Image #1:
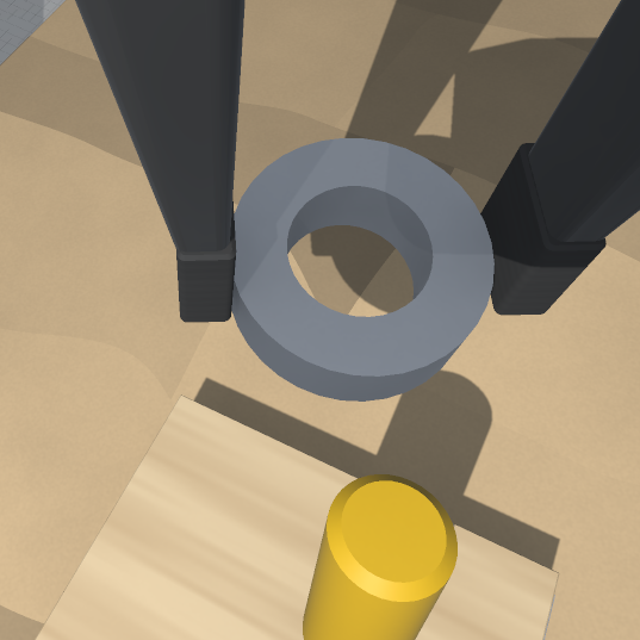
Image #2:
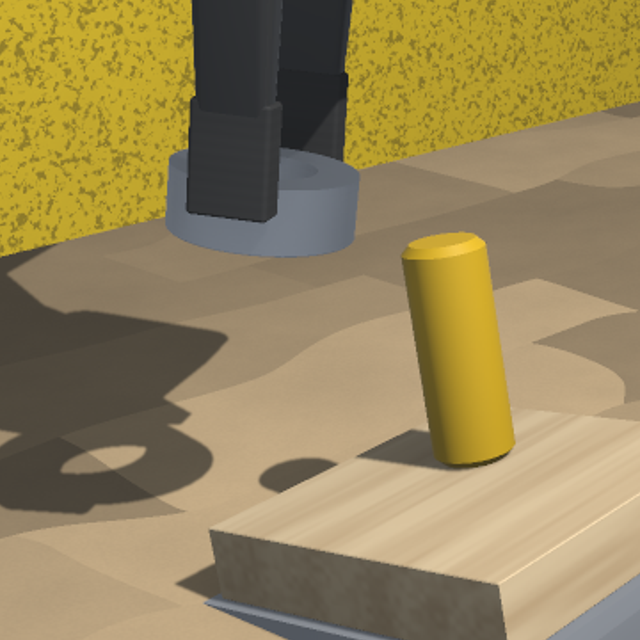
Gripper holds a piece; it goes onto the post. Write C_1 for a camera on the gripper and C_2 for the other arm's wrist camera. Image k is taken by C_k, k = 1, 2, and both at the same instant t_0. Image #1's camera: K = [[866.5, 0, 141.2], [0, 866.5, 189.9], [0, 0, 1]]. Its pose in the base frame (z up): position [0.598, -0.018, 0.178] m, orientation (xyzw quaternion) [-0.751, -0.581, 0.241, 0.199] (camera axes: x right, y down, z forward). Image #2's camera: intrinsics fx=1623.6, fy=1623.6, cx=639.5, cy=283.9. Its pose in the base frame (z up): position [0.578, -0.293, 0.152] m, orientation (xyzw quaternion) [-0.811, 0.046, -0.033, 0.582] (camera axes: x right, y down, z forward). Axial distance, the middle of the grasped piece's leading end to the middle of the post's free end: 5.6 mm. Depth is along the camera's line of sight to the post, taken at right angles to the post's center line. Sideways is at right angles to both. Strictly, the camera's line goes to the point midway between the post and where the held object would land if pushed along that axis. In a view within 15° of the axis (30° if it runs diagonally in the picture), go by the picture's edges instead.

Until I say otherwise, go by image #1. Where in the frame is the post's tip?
[393, 529]
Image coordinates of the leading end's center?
[346, 283]
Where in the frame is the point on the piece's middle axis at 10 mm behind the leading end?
[356, 256]
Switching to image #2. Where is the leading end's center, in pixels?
[260, 231]
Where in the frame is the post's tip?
[441, 240]
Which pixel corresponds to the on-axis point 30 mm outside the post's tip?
[417, 83]
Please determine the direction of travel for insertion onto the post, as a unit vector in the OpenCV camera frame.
[0.12, 0.96, 0.24]
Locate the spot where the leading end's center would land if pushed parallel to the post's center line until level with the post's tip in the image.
[266, 259]
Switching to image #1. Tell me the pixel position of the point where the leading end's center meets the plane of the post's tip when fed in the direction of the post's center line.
[342, 305]
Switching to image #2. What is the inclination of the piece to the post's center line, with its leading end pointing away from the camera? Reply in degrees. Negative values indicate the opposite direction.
5
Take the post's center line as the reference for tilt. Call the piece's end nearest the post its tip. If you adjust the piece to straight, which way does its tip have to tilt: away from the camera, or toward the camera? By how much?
Toward the camera, 5 degrees
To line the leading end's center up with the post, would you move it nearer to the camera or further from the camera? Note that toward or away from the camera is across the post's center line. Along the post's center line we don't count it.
nearer
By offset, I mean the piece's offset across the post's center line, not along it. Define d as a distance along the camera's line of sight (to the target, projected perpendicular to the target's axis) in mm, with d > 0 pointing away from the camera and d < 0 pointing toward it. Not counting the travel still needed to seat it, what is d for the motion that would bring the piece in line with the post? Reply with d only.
-9.0
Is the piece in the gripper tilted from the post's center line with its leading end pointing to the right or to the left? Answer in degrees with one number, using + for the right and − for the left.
-14
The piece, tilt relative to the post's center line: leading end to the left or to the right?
left
